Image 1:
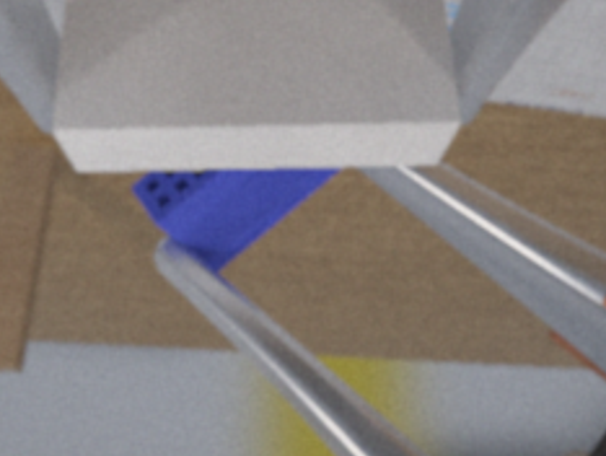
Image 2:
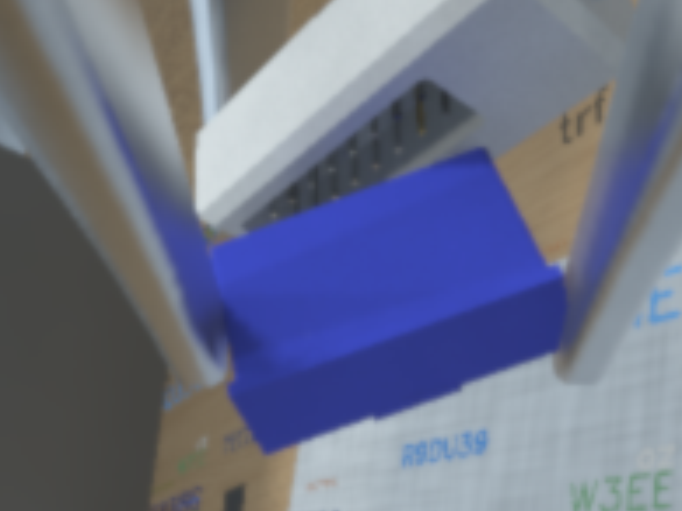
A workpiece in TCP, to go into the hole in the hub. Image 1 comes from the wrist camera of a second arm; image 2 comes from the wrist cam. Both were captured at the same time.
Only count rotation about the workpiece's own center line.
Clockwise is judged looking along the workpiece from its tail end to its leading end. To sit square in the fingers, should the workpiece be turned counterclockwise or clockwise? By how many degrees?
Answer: 14° clockwise
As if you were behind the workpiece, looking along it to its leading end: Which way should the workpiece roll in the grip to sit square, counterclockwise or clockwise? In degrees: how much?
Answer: 14° clockwise
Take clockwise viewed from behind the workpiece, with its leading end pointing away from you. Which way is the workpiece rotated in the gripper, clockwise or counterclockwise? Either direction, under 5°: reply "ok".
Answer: counterclockwise
